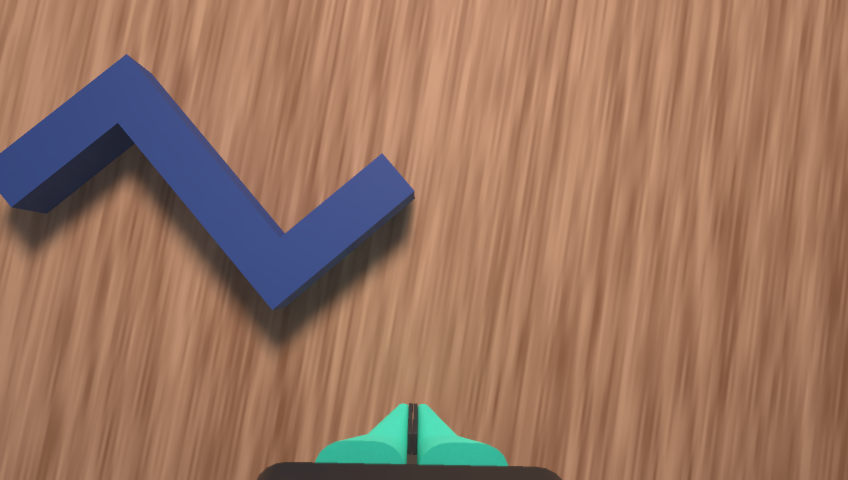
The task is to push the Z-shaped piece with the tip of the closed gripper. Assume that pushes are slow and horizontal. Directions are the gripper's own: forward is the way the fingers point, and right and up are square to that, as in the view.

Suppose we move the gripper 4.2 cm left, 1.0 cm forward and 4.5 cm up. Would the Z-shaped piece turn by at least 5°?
No.
